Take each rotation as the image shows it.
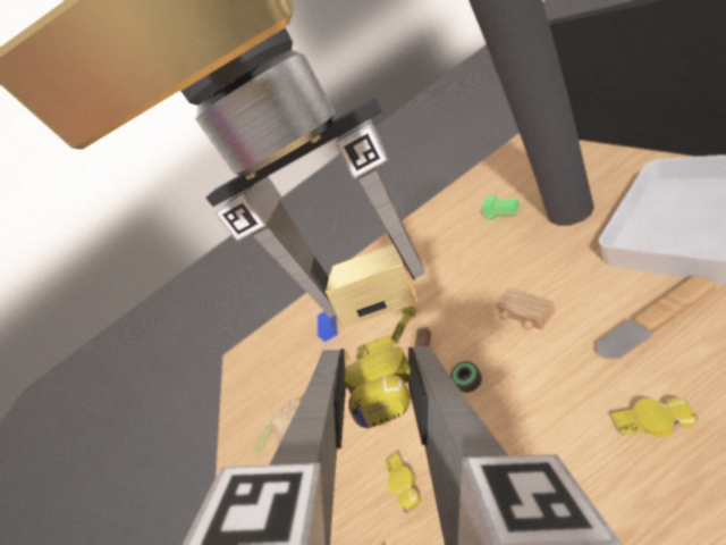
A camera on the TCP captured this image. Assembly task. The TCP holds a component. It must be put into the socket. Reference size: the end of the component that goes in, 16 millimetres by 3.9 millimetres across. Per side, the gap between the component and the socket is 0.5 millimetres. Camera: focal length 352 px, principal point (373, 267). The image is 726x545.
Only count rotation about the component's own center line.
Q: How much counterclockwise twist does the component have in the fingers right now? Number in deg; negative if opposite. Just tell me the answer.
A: 21
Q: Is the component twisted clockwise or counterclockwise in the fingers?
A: Counterclockwise
